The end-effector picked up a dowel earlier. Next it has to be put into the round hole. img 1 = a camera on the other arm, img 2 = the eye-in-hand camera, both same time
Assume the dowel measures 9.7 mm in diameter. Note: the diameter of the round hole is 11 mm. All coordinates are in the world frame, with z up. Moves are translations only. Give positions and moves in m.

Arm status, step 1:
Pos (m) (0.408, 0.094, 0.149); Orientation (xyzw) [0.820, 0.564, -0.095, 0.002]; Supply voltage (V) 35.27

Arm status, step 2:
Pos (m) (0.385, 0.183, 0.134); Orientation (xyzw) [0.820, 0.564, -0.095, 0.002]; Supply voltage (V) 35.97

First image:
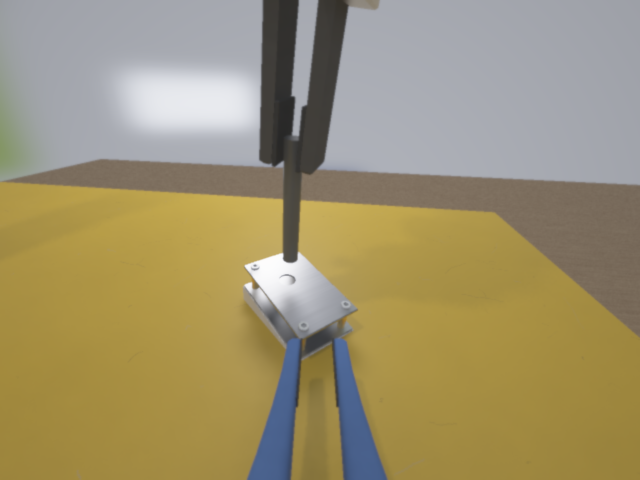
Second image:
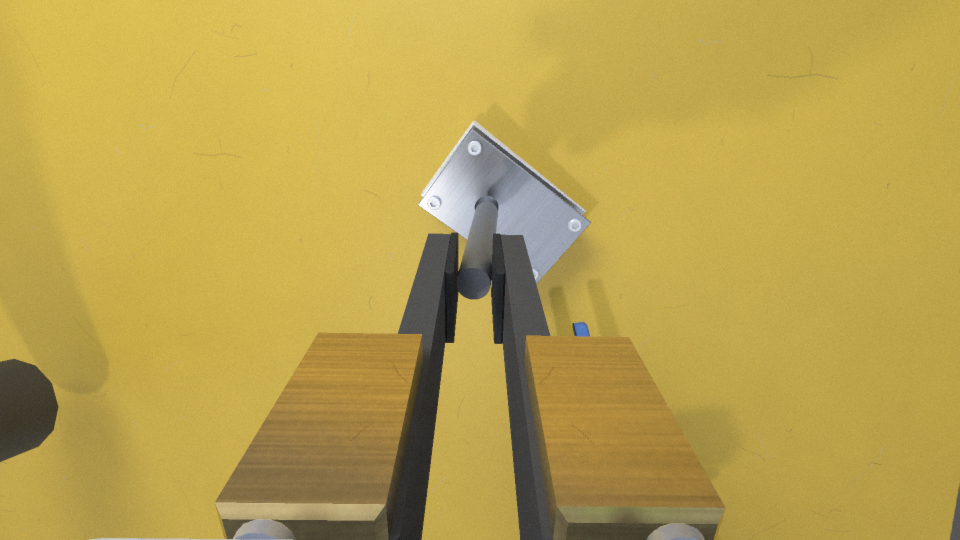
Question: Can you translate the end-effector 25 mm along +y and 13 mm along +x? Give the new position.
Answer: (0.398, 0.208, 0.134)

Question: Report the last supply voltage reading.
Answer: 35.97 V

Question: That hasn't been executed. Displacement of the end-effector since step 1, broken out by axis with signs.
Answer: (-0.023, 0.089, -0.015)

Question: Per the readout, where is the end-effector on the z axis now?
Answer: 0.134
